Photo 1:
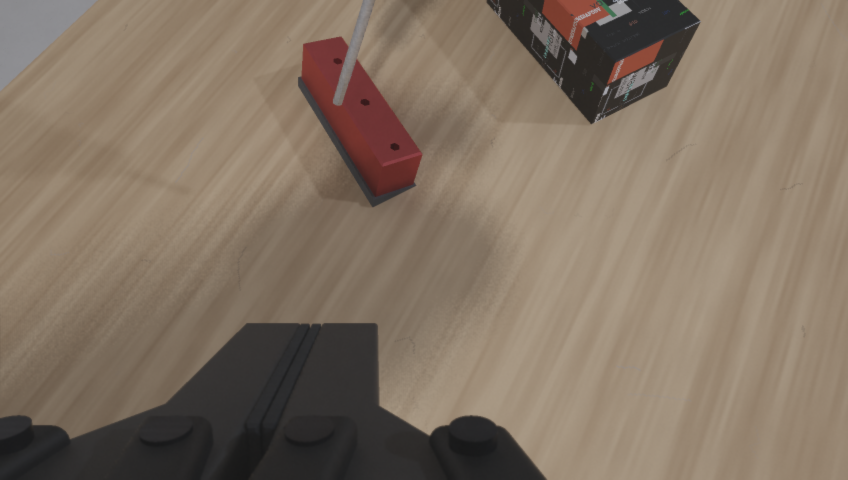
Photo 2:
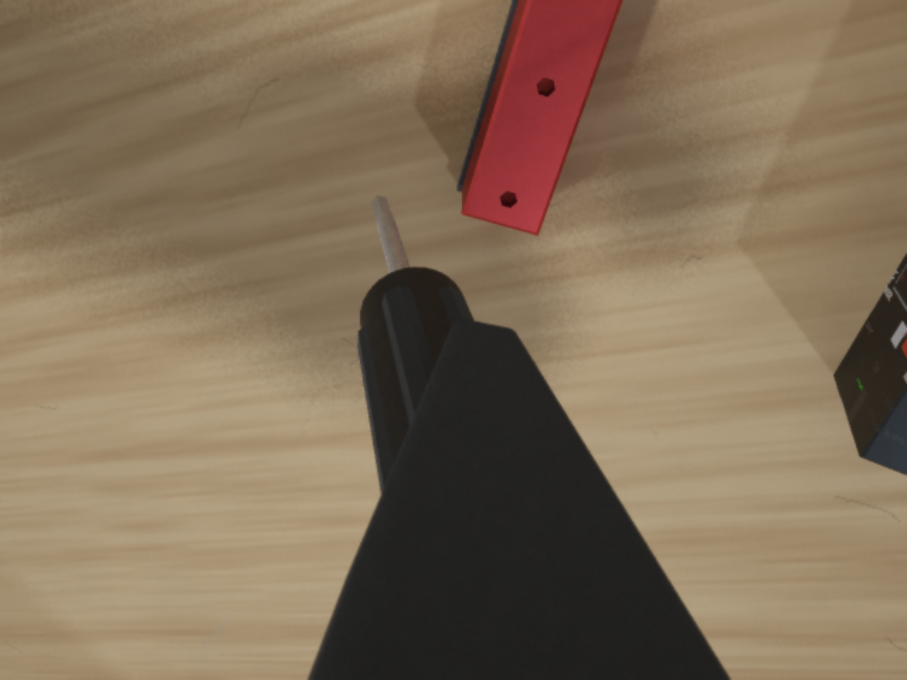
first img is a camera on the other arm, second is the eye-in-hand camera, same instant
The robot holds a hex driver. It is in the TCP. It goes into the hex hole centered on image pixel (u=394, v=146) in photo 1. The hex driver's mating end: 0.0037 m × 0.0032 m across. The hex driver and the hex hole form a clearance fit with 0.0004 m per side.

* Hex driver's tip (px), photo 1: [337, 102]
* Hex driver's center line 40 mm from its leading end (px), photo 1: [368, 3]
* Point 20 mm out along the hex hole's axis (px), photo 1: [403, 113]
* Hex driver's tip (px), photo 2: [380, 203]
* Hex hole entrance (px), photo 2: [508, 199]
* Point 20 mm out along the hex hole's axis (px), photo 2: [512, 228]
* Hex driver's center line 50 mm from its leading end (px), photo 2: [413, 315]
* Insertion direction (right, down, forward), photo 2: [0.03, -0.47, 0.88]
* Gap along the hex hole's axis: 32.9 mm
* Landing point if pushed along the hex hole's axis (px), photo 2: [393, 158]
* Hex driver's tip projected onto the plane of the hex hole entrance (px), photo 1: [329, 161]
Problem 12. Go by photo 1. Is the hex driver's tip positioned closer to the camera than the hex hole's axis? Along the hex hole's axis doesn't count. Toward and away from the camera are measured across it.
Yes
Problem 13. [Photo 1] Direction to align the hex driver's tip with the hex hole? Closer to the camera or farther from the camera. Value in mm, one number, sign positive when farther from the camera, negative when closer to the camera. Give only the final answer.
+15.4
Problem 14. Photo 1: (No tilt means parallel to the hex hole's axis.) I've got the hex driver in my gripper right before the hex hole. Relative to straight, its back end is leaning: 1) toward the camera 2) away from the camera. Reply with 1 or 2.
2
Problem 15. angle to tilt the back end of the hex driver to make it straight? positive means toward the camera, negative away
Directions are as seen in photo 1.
+8°
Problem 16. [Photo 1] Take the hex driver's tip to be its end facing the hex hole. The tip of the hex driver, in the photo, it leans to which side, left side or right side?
left
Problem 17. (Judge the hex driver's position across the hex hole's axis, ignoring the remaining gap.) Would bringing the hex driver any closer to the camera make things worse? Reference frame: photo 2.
Yes
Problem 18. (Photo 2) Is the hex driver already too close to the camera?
Yes
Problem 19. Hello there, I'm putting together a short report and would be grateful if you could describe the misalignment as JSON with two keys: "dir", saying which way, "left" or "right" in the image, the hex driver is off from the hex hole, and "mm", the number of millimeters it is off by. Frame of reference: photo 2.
{"dir": "left", "mm": 28.4}
